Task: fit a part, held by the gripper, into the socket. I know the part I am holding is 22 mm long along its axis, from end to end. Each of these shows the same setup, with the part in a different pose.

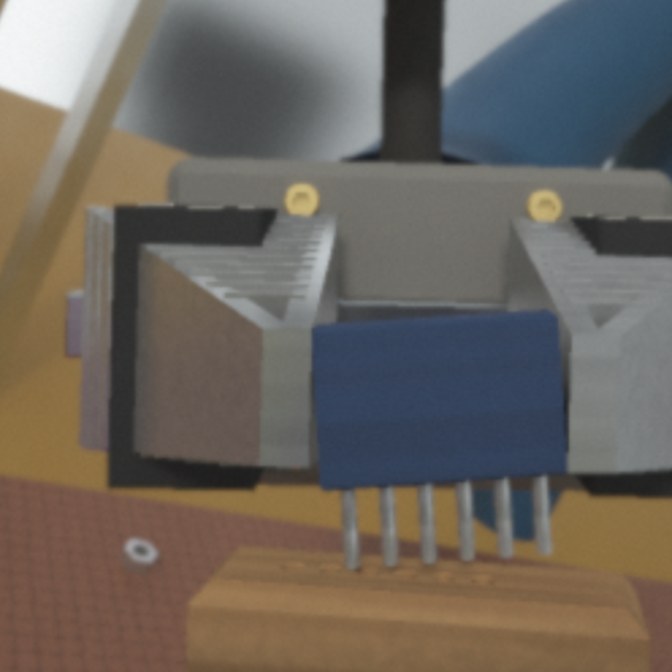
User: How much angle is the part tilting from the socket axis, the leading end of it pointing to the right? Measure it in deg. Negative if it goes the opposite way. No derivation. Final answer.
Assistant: 5

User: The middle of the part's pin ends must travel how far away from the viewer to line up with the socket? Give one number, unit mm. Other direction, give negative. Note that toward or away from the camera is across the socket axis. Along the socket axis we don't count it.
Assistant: 0

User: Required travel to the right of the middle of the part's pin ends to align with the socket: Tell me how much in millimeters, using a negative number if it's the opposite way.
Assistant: -6
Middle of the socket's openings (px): (386, 573)
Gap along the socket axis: 2 mm

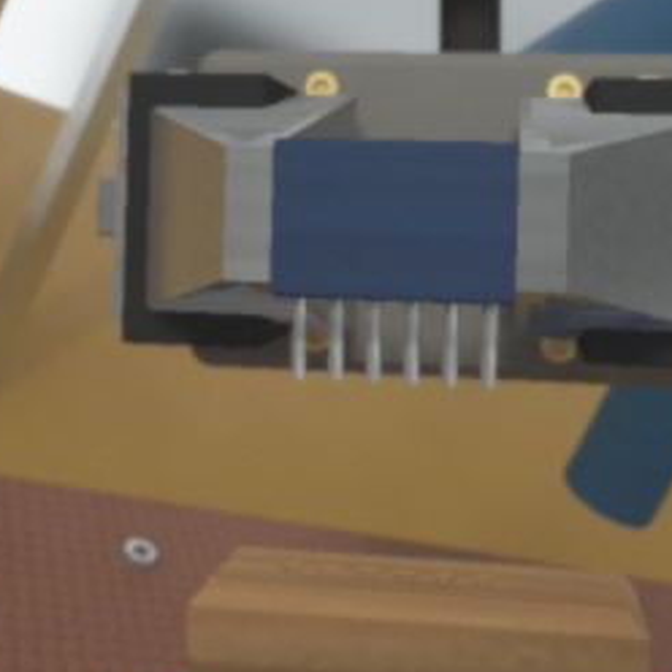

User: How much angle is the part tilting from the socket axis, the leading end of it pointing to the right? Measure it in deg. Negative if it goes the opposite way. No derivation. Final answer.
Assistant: 0

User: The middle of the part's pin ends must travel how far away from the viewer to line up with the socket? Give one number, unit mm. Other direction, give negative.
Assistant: 0

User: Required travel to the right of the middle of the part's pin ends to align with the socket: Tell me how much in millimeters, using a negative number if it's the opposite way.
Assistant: 0
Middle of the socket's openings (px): (386, 573)
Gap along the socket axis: 18 mm

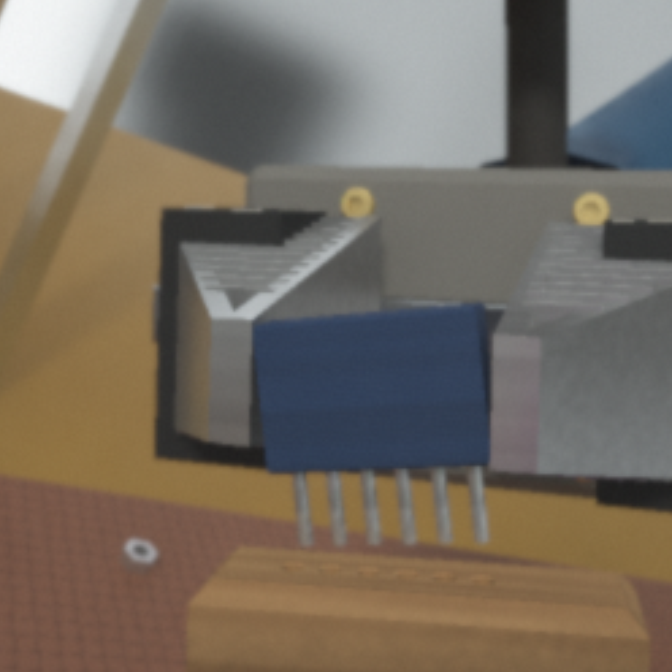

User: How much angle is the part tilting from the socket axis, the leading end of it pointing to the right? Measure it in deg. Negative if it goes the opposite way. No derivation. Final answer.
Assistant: 8

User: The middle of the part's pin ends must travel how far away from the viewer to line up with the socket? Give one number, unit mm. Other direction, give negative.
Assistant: -4

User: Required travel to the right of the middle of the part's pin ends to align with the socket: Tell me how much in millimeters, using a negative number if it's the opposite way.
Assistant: 0
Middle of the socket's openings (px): (386, 573)
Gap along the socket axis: 1 mm

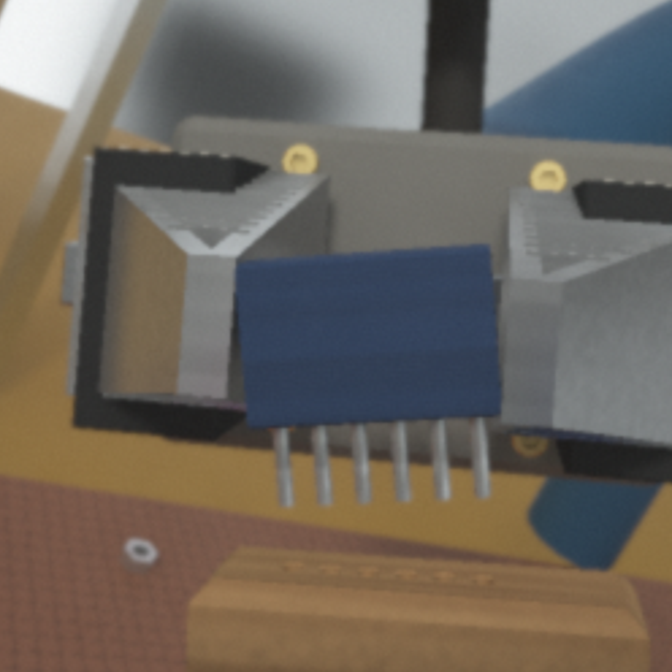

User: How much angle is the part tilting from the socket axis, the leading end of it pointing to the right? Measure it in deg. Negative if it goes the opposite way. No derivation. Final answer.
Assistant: 6

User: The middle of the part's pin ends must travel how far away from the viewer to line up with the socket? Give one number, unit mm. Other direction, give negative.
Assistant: 3

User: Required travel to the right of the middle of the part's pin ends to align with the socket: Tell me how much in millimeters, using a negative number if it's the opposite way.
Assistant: 0
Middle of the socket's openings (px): (386, 573)
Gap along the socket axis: 8 mm

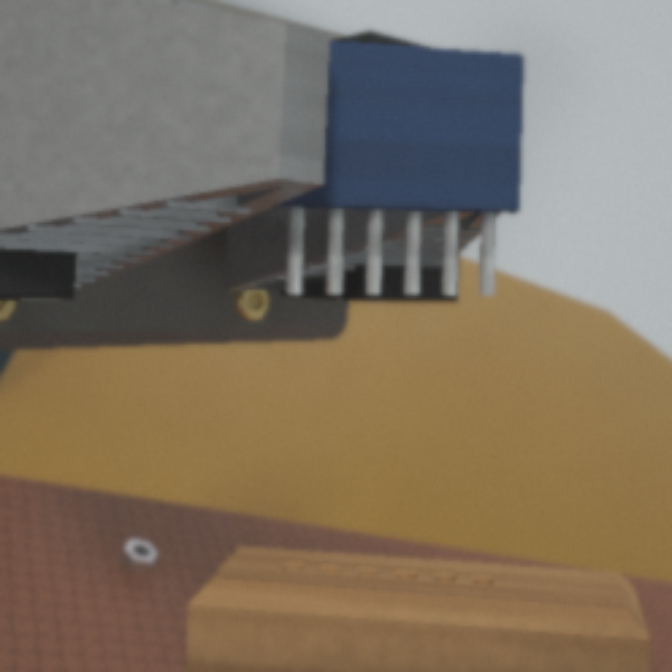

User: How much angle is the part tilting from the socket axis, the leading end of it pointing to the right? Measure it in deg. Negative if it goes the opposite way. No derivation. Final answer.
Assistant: 0

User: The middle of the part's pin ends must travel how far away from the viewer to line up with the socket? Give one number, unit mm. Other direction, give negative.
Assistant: 2

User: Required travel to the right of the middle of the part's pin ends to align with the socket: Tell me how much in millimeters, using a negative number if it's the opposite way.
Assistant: 0
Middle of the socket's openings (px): (386, 573)
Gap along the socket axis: 26 mm

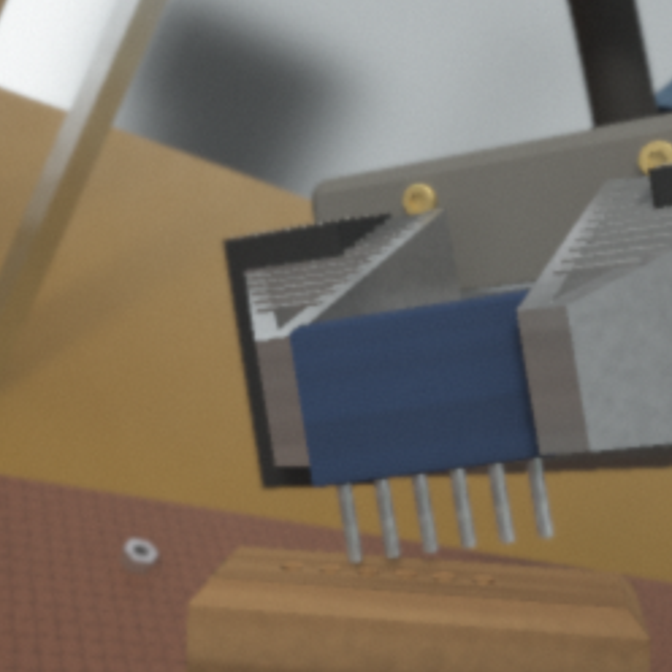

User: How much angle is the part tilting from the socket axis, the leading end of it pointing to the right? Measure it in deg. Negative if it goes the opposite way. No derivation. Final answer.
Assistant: 11

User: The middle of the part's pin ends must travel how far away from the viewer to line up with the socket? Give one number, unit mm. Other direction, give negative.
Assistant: 0

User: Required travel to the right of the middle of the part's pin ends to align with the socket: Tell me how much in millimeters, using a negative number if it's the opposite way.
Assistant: -6
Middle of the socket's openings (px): (386, 573)
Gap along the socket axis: 3 mm

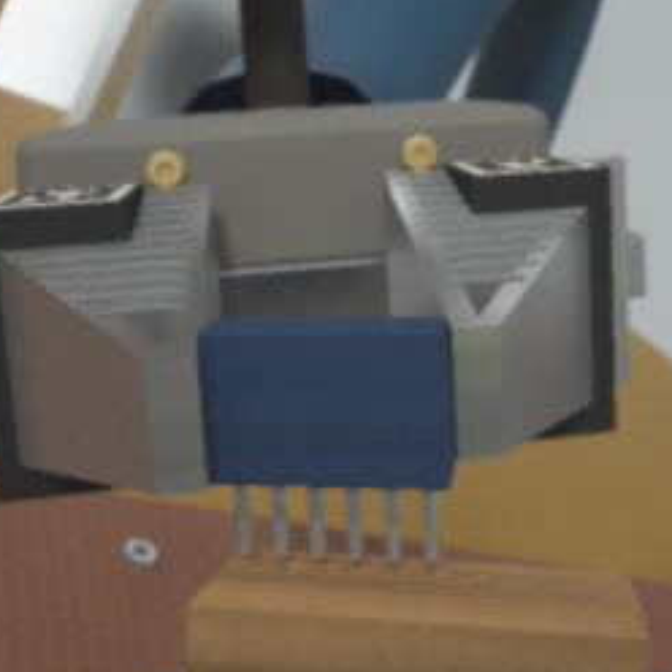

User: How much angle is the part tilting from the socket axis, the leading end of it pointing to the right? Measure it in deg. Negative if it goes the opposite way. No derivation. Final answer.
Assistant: 5

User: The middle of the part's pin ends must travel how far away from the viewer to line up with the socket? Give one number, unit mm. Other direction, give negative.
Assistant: -1

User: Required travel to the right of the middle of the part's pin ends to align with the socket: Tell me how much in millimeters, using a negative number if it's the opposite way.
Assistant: 5
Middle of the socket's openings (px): (386, 573)
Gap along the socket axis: 1 mm

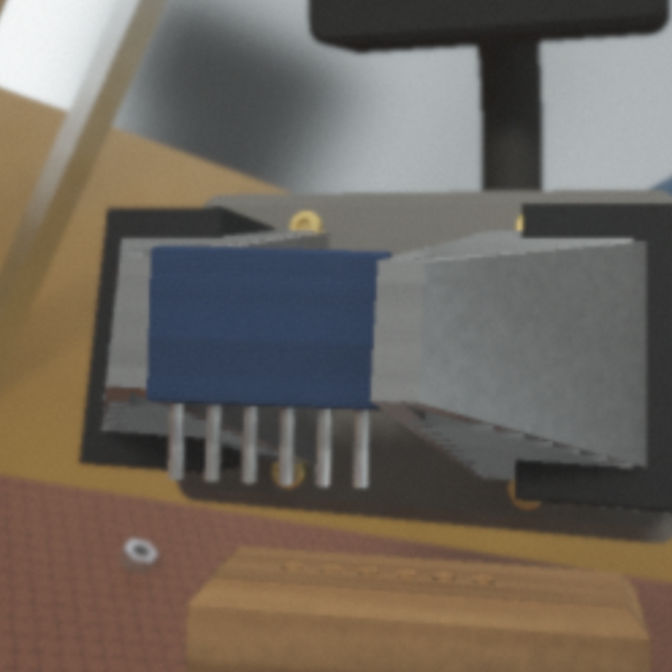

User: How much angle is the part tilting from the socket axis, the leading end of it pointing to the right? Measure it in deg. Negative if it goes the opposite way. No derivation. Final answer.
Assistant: 0

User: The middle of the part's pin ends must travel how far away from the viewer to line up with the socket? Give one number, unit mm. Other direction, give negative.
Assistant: -3

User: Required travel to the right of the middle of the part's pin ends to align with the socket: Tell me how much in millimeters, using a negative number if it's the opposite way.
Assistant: 11
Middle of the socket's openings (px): (386, 573)
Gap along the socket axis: 7 mm
